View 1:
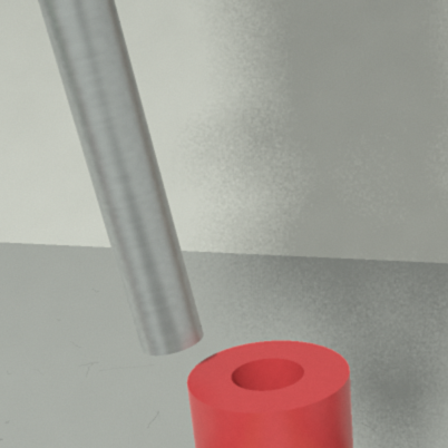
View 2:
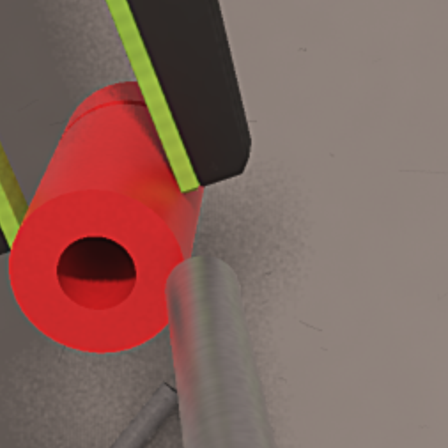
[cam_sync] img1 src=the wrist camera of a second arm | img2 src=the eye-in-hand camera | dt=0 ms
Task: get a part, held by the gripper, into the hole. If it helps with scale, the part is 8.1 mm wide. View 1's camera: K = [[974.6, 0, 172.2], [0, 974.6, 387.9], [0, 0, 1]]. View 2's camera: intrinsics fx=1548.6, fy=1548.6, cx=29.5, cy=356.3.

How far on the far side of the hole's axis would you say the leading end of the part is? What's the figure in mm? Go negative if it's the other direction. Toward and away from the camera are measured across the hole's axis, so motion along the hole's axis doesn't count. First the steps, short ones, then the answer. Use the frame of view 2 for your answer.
View 2: tip at (202, 290), hole at (96, 273)
View 1: tip at (172, 341), hole at (267, 374)
Let g be the gap along the axis, d the offset away from view 2's camera, and s the offset to the right in view 2
s ≈ 11.8 mm
In view 2 it looks -1.8 mm out along the axis: 0.42 g + 0.9 d - 0.07 s = -1.8
In view 1 it looks 5.2 mm out along the axis: 0.9 g + 0.37 d + 0.23 s = 5.2
Solving: g = 4.0 mm, d = -2.9 mm
So: -2.9

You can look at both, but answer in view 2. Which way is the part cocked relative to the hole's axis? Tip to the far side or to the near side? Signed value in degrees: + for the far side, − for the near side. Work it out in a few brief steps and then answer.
Tip at (202, 290)
30 mm back along its center line: (224, 420)
If it were straight, that would be at (179, 422)
The difference has a component of 12.3 px to the near side
At about 9.47 px/mm, that's 12.3 / 9.47 = 1.3 mm
Its tail end leans asin(1.3 / 30) = 2° that way, so its tip points to the far side
So: +2

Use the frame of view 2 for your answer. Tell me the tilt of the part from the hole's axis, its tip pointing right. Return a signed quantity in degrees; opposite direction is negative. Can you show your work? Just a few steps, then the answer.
Tip at (202, 290)
30 mm back along its center line: (224, 420)
If it were straight, that would be at (179, 422)
The difference has a component of 43.3 px right
At about 10.89 px/mm, that's 43.3 / 10.89 = 4.0 mm
Its tail end leans asin(4.0 / 30) = 8° that way, so its tip points left
So: -8
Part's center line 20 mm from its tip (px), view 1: (129, 189)
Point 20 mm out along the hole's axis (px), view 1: (253, 218)
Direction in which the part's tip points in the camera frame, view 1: [0.25, 0.88, 0.39]
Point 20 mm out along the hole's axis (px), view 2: (70, 351)
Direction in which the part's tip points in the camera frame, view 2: [0.03, -0.44, 0.90]
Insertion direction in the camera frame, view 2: [0.17, -0.45, 0.88]
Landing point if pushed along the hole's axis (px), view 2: (204, 275)
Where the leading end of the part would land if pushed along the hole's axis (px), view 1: (176, 369)

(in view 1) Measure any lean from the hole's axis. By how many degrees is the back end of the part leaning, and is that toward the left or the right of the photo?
8°, toward the left.
